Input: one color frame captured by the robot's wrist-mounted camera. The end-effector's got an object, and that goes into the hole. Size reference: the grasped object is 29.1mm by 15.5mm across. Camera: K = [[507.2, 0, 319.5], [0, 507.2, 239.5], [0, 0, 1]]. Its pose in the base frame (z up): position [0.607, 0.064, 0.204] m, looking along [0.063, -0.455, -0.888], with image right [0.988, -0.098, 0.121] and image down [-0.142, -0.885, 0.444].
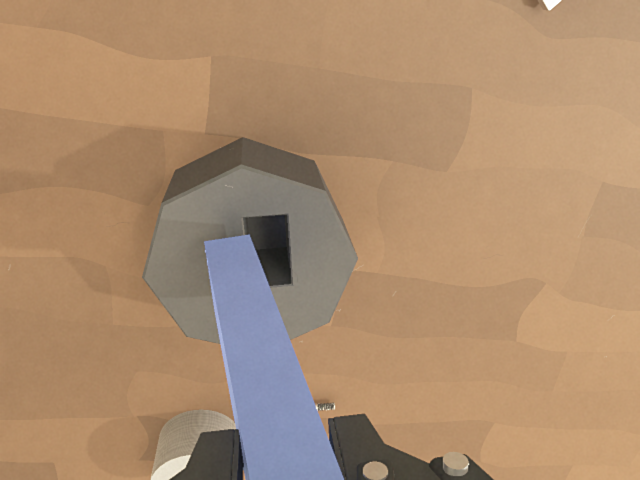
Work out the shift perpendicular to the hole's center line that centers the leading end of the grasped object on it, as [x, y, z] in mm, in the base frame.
[13.7, 2.1, 0.0]

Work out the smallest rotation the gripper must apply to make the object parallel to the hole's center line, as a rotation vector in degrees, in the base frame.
[0, -9, 0]

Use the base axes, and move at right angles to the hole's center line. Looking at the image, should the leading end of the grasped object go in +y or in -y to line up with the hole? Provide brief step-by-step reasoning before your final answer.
Move right ≈ 13.2 mm, along [0.99, -0.16, 0.00]
Move away from the camera ≈ -4.3 mm, along [-0.16, -0.99, 0.00]
y: 13.2 × -0.16 + -4.3 × -0.99 = 2.1 mm
So: +y

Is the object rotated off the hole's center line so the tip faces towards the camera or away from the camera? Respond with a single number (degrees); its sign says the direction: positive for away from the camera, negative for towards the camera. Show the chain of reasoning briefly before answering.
Tip at (231, 274)
50 mm back along its center line: (255, 362)
If it were straight, that would be at (225, 368)
The difference has a component of 3.3 px towards the camera
At about 2.92 px/mm, that's 3.3 / 2.92 = 1.1 mm
Its back end leans asin(1.1 / 50) = 1° that way, so its tip points away from the camera
So: 1

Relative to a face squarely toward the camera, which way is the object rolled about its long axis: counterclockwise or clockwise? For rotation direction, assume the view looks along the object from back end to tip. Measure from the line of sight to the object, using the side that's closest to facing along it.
clockwise

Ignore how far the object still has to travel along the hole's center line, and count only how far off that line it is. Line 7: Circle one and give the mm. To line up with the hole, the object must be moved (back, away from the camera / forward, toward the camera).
Forward, toward the camera, 4.3 mm

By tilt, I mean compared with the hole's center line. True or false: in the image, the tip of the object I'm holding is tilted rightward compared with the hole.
False
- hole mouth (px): (268, 252)
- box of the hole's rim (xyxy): [242, 214, 291, 288]
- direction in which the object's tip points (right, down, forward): [-0.28, -0.42, 0.86]
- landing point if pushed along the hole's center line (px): (232, 263)
